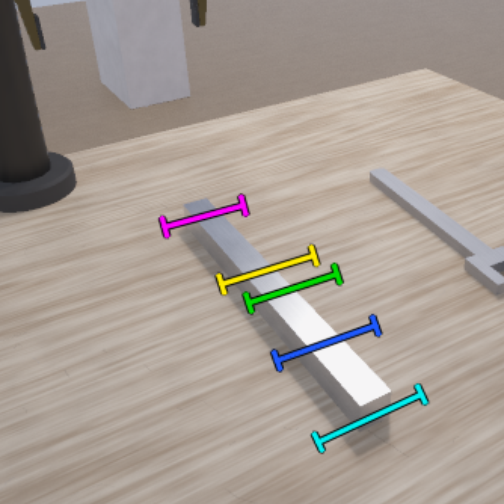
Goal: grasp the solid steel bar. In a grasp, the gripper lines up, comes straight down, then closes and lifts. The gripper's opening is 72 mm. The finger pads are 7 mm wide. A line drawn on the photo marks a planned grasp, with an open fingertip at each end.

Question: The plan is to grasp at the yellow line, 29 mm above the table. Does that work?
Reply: No.
